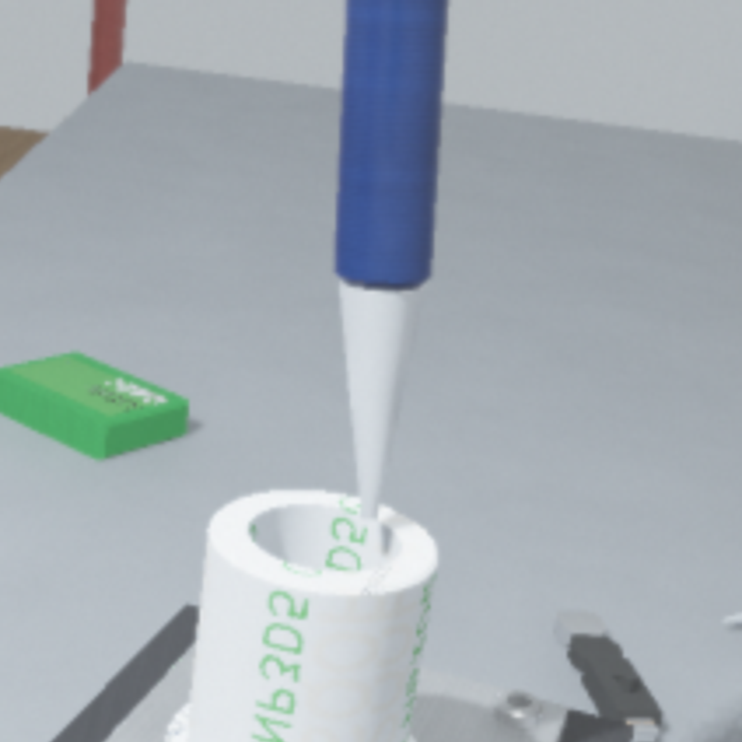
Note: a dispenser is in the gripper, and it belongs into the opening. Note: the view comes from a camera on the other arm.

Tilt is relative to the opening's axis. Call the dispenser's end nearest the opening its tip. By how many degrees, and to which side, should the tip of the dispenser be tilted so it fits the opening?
5° to the left
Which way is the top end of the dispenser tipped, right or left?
It's tipped left.
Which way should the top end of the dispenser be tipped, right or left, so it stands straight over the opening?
It should be tipped right.
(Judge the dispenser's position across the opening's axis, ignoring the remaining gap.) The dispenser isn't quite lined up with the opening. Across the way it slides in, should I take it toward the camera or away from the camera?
toward
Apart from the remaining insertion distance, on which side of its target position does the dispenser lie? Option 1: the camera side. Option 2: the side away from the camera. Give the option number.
2
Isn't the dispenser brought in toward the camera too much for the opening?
No
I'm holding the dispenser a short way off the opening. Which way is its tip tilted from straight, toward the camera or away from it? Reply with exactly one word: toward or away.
toward
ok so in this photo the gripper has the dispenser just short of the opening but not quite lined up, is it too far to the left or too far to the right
too far to the right
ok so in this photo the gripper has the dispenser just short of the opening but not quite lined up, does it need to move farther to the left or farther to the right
farther to the left
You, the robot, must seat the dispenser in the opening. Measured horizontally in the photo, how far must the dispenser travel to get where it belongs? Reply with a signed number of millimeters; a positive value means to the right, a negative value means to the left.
-4 mm
